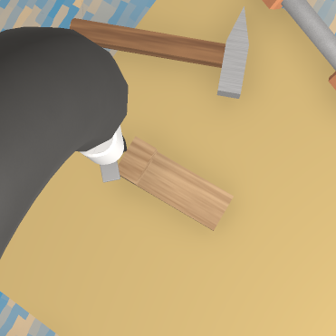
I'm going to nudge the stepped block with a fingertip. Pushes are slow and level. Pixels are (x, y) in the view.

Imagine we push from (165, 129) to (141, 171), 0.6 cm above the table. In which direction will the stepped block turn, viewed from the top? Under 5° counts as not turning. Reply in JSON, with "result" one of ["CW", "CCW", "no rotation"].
{"result": "CCW"}

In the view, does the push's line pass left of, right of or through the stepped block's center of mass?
Left of it
